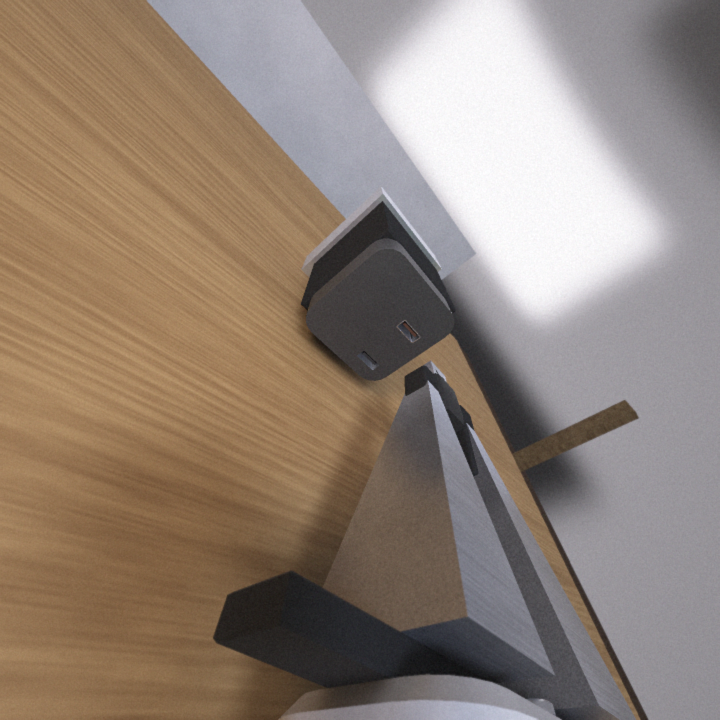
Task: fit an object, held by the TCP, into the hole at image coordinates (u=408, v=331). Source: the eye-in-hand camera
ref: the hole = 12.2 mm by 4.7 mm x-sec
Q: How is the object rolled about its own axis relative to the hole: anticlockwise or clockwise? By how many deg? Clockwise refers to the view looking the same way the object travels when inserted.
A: 1° clockwise

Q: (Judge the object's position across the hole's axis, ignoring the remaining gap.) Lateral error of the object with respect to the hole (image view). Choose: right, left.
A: Right

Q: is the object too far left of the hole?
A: no

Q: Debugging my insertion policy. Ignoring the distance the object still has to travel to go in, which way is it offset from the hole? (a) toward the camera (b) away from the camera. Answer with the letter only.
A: b

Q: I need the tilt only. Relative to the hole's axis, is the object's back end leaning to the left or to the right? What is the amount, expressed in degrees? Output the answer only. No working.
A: 0°

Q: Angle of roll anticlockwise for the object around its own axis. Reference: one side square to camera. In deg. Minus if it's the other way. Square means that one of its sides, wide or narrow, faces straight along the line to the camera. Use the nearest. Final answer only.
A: 21
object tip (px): (433, 370)
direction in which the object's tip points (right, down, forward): [0.00, -0.56, 0.83]
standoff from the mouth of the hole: 16 mm
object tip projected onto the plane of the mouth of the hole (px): (428, 351)
